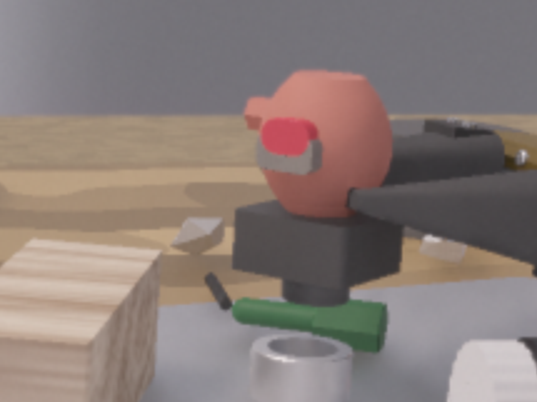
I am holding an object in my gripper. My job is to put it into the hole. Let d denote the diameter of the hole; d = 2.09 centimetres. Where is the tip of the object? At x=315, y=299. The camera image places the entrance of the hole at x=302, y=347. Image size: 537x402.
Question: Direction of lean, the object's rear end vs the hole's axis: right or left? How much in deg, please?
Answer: 0°
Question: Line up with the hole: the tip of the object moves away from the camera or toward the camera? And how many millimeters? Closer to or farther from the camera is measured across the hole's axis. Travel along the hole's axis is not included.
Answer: Hard to tell from this view: probably between 6.0 mm toward and 6.0 mm away. A closer look or another angle would help.
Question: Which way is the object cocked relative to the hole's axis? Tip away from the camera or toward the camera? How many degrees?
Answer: Toward, 1°
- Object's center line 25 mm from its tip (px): x=320, y=214
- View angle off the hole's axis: 75°
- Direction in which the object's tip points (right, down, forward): [-0.07, 0.98, 0.18]
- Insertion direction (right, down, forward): [-0.08, 0.98, 0.20]
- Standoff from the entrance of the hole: 13.8 mm
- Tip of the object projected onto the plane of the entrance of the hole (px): x=311, y=345
